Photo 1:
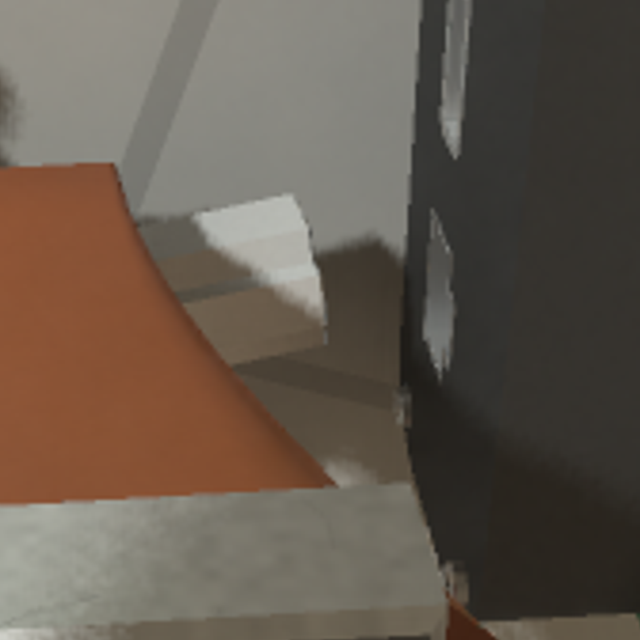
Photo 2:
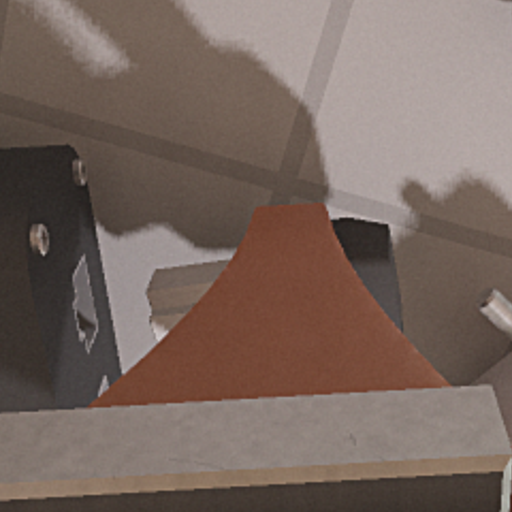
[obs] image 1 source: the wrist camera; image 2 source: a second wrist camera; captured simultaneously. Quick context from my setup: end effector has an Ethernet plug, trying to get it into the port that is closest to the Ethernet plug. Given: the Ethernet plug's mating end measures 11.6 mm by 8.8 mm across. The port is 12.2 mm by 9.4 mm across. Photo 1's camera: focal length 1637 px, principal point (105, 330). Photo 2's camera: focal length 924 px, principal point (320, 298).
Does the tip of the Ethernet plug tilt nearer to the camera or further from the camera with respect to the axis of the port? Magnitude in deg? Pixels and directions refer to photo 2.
further, 8°
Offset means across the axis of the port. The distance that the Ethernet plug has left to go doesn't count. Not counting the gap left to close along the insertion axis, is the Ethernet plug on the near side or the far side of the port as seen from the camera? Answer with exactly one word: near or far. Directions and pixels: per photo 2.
far
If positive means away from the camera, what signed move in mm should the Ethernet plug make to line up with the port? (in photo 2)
-2 mm
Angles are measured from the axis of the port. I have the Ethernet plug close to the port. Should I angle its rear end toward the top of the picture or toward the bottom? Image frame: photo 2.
Bottom
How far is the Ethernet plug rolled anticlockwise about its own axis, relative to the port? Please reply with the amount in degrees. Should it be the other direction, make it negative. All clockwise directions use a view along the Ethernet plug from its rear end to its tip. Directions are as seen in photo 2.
+3
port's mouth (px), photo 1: (437, 296)
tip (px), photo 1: (310, 268)
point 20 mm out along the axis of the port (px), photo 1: (205, 309)
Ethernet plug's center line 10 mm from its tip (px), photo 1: (197, 293)
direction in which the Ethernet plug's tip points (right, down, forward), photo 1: [0.98, -0.21, 0.00]
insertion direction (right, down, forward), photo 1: [1.00, -0.06, 0.00]
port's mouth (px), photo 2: (85, 303)
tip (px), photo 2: (159, 312)
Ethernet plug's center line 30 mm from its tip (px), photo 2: (349, 287)
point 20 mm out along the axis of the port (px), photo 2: (216, 296)
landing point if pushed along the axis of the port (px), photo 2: (90, 316)
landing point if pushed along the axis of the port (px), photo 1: (436, 261)
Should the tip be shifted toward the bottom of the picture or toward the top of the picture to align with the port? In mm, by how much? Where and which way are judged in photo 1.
down, 3 mm
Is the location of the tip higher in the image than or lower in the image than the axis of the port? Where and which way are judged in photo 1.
higher
